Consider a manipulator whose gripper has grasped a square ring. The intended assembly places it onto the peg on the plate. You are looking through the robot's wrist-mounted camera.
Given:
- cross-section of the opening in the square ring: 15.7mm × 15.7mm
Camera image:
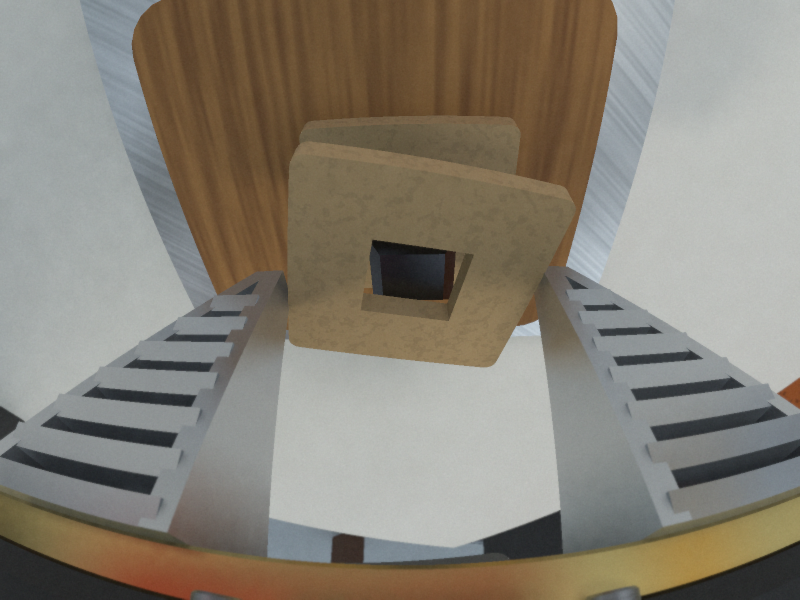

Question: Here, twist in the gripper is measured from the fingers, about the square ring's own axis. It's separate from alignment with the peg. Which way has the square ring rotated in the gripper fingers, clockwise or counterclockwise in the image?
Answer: Clockwise
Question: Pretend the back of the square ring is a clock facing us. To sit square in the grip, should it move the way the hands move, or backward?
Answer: It should move backward, 11.8°.
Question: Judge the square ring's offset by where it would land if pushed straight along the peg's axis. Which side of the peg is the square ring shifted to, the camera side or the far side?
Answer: The camera side, 3 mm.
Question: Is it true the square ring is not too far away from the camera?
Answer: Yes
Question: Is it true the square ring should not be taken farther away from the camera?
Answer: No
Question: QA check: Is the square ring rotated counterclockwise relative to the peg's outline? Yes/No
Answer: No
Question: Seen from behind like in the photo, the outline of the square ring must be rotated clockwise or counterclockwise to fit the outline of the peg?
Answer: counterclockwise
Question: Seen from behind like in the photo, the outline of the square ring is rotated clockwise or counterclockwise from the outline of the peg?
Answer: clockwise
